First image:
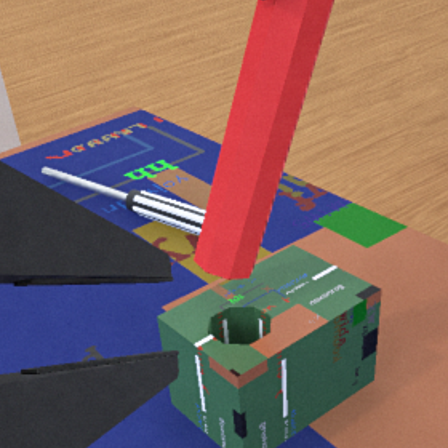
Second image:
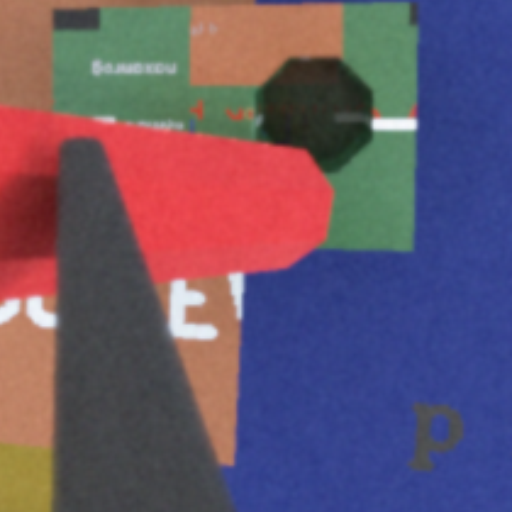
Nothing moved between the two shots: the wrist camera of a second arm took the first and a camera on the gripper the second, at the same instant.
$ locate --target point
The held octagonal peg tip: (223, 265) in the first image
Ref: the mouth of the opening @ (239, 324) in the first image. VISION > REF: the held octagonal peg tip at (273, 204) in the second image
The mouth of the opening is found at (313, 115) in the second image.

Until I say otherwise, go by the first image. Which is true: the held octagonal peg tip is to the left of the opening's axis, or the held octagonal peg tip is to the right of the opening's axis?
left

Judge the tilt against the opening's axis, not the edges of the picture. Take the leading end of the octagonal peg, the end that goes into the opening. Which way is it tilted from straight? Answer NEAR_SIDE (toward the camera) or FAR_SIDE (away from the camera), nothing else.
NEAR_SIDE

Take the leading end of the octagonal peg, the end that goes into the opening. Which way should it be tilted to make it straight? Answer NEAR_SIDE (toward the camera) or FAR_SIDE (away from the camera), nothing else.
FAR_SIDE

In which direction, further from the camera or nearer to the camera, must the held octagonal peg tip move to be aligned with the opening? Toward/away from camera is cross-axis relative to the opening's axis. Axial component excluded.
nearer

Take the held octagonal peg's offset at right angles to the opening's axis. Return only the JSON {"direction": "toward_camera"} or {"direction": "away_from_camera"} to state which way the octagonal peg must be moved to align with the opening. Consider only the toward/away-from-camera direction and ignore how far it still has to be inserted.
{"direction": "toward_camera"}

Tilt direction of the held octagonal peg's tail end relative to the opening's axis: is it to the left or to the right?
right
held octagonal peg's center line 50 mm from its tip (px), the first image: (261, 128)
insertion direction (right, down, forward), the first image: [0.12, 0.78, 0.61]
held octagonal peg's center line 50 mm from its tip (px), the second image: (145, 202)
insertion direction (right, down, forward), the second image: [0.19, -0.08, 0.98]
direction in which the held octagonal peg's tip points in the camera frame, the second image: [0.50, 0.03, 0.87]
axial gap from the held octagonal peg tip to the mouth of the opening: 15 mm
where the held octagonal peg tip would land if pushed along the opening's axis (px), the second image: (276, 196)
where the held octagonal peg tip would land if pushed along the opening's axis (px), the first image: (226, 298)
